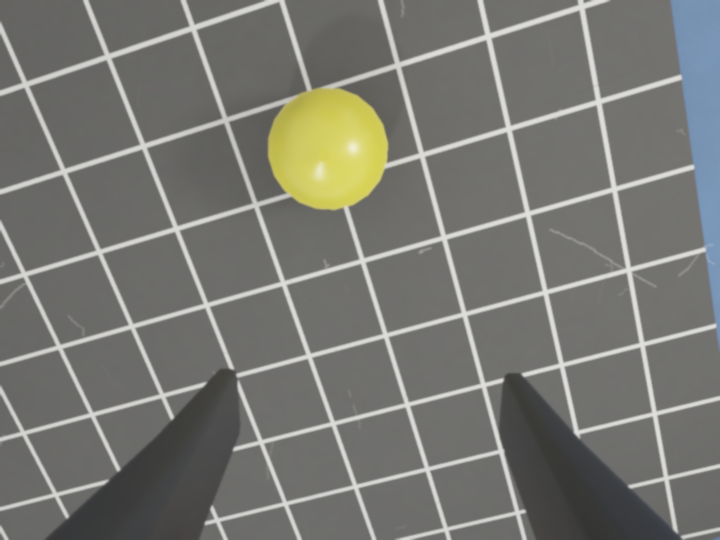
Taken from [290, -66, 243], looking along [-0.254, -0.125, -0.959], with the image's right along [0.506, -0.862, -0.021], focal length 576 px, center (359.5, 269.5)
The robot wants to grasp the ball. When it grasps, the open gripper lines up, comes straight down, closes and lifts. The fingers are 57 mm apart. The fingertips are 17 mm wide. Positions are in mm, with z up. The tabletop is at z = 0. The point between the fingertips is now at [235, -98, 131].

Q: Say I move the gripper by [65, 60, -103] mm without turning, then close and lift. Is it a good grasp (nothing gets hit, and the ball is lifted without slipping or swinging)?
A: No.

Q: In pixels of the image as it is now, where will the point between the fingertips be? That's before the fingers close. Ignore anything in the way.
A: [316, 31]

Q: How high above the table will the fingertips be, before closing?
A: 27 mm
